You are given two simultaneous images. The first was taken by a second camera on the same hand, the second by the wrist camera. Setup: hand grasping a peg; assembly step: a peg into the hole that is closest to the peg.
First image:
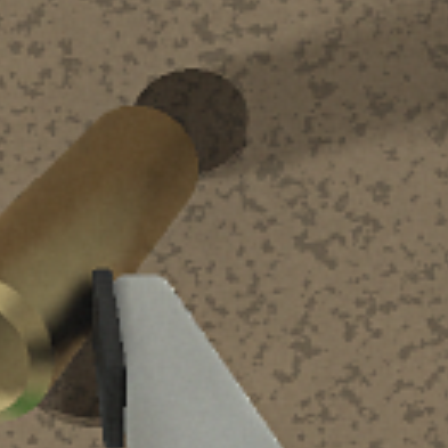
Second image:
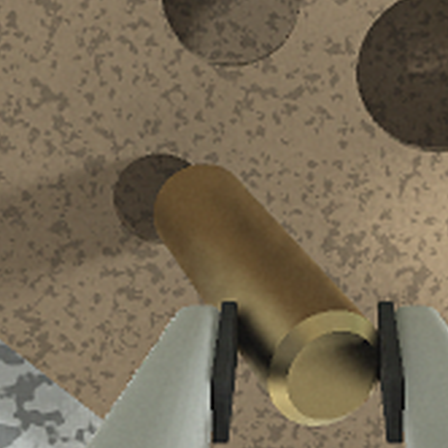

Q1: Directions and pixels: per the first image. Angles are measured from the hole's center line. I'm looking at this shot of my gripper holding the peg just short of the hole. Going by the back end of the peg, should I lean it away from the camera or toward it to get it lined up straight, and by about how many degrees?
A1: Away from the camera, 8°
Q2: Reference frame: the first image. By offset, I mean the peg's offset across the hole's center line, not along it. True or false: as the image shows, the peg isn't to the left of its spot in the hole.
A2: False
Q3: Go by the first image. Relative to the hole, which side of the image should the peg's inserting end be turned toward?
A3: Left
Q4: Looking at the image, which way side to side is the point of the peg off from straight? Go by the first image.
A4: Right
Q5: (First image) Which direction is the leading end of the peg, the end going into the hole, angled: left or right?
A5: right
